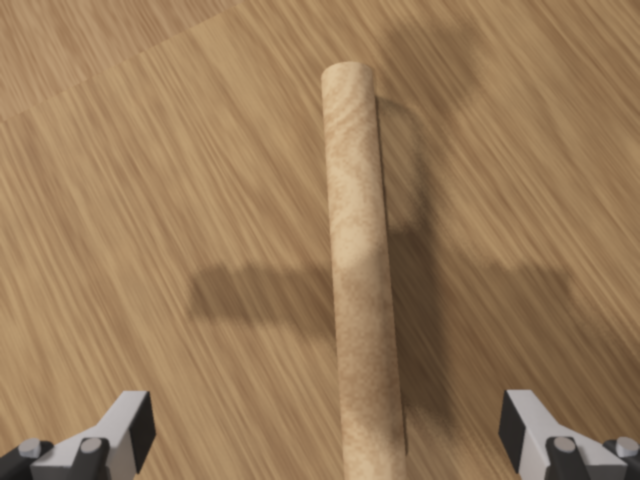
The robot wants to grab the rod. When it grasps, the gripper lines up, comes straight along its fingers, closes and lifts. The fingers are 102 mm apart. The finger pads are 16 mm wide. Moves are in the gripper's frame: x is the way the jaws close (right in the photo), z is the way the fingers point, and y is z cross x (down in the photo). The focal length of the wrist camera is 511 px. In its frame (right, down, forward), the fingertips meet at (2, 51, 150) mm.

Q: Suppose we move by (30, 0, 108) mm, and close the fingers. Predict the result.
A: It's held firmly, and lifts cleanly.

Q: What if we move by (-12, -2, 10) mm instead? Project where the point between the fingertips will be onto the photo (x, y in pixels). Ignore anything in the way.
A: (288, 385)

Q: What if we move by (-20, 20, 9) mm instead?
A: (264, 446)

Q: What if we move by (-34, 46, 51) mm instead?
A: (245, 420)

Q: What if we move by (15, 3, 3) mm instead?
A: (377, 416)
